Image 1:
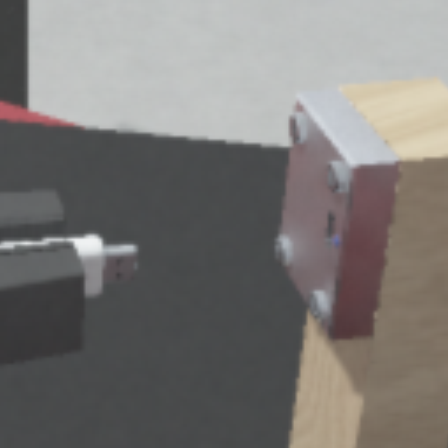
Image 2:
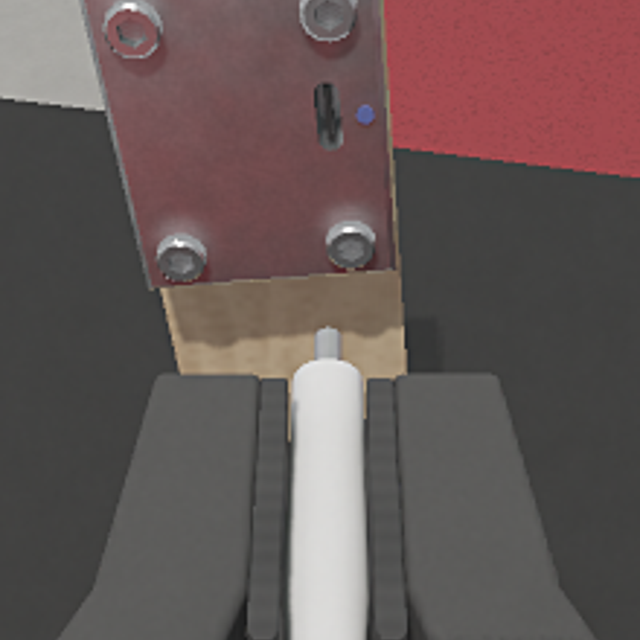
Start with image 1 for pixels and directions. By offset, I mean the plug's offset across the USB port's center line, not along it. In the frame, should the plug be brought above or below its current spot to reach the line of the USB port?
Above

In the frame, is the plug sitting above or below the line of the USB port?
Below

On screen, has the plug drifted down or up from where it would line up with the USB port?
Down

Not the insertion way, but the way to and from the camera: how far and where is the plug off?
2 mm too far from the camera

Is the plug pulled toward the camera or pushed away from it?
pushed
